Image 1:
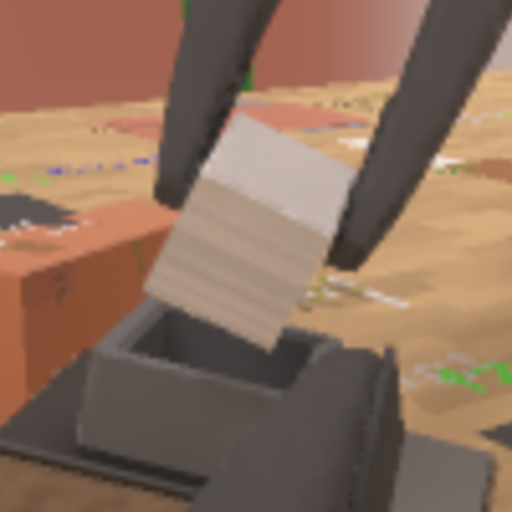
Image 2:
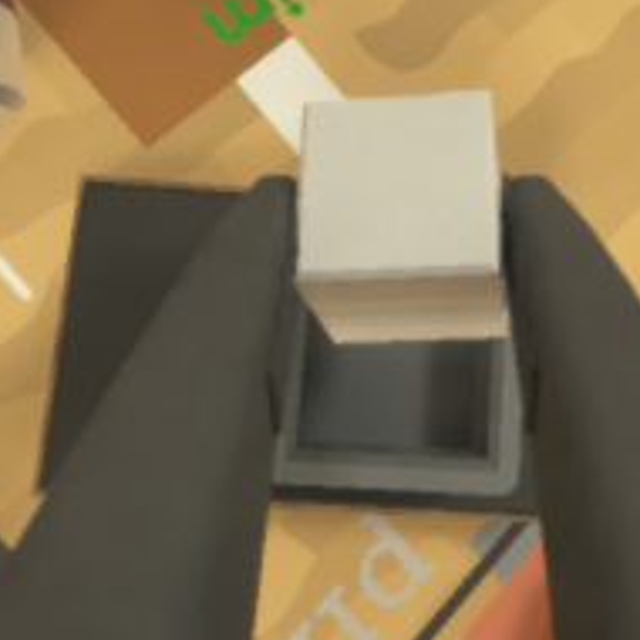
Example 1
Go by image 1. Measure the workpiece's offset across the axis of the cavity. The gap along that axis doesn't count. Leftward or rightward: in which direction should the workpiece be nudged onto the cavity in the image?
Rightward
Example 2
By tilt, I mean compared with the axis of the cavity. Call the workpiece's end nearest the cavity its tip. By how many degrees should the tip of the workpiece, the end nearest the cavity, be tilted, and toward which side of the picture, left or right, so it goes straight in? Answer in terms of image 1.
12° to the right
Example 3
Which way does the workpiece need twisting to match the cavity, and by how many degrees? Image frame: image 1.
Clockwise, 4°
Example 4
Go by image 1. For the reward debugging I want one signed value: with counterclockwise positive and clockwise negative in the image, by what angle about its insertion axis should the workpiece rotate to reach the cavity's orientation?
-4°
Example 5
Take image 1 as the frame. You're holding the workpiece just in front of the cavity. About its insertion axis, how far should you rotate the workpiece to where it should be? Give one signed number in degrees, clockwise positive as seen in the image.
+4°
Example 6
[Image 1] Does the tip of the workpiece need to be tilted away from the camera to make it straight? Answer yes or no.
no
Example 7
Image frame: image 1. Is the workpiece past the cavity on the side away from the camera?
No
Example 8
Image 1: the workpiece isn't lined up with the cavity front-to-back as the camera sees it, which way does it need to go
back, away from the camera
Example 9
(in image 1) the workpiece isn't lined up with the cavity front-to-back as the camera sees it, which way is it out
forward, toward the camera
